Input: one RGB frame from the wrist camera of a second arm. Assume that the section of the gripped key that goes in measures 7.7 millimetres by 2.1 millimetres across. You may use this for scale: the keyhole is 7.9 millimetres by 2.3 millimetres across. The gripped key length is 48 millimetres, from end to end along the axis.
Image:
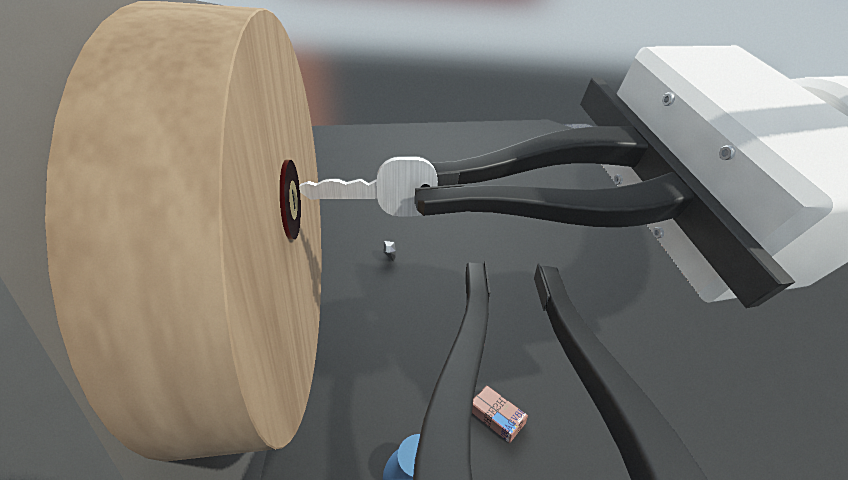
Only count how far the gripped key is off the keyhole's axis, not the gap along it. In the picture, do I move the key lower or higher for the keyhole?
Move it lower in the picture.
